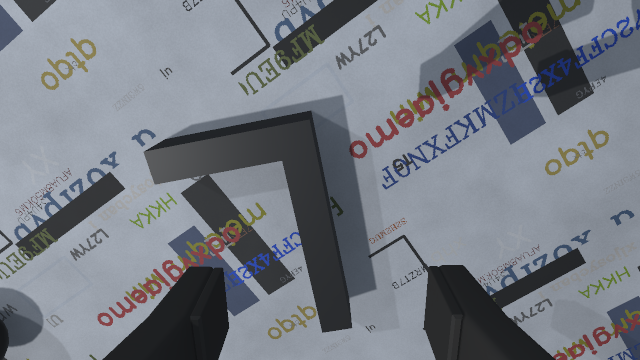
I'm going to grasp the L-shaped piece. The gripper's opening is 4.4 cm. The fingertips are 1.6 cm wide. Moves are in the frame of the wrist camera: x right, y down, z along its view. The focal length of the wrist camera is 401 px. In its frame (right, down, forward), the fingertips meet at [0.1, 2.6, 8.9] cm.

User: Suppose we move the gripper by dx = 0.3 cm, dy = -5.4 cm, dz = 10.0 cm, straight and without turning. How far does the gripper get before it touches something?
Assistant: About 10.1 cm
